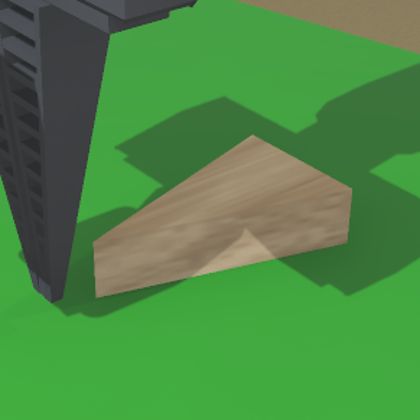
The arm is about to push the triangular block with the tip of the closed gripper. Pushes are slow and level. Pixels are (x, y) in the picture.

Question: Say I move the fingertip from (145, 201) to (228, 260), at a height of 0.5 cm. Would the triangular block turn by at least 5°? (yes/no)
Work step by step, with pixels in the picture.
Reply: In the picture, it goes mostly right.
The center of mass is at (235, 212). Projected to the push's height, it's at (235, 229).
The push's line passes below the center of mass.
Pushing right, below the center of mass, turns it counterclockwise.
Answer: yes
